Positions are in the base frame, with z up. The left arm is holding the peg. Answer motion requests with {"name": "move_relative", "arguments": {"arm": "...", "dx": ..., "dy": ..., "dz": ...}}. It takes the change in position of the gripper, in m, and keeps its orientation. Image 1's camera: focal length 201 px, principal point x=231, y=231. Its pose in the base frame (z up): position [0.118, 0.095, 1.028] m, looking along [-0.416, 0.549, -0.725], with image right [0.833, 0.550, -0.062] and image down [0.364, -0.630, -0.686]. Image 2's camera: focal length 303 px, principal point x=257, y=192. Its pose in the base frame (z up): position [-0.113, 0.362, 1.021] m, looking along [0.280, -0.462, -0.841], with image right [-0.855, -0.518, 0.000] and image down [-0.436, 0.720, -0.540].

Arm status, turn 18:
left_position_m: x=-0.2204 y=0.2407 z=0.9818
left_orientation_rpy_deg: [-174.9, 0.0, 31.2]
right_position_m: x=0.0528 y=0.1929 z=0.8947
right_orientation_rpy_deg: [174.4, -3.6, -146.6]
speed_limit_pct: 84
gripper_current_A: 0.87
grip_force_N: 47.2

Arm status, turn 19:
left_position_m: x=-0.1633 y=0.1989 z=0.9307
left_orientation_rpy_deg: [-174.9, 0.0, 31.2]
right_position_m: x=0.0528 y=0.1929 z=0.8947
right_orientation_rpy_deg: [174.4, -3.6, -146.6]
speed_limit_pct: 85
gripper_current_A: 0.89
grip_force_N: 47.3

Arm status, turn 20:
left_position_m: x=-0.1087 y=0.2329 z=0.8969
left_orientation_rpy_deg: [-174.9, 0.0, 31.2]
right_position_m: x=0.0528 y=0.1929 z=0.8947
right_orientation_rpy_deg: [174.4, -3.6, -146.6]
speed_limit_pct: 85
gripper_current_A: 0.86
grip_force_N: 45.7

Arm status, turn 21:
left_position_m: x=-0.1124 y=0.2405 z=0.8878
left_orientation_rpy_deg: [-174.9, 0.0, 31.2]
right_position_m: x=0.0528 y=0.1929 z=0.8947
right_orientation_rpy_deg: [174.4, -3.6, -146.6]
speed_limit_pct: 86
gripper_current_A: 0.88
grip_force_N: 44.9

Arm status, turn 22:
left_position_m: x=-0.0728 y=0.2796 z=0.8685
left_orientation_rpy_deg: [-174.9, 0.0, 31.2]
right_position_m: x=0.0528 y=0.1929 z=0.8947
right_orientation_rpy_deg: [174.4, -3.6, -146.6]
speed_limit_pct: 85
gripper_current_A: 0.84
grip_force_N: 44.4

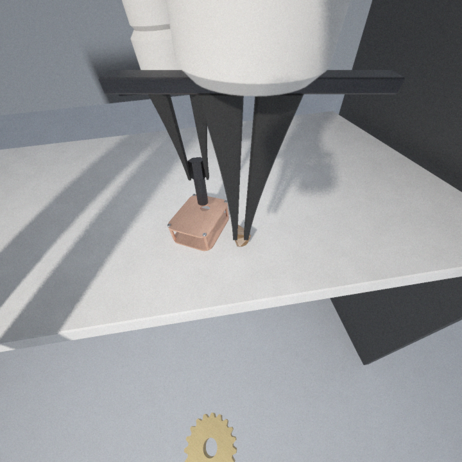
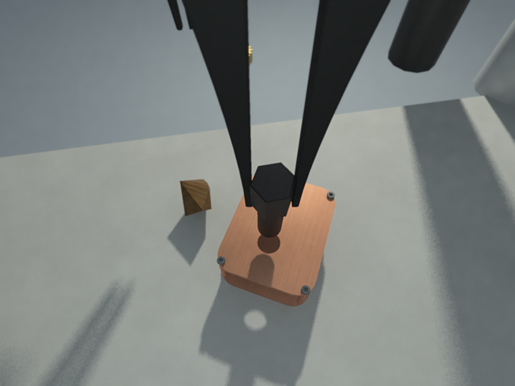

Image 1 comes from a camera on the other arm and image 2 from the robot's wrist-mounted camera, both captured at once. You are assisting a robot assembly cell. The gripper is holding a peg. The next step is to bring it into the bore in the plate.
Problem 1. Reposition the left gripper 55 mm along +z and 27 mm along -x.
{"name": "move_relative", "arguments": {"arm": "left", "dx": -0.0270, "dy": 0.0000, "dz": 0.0550}}
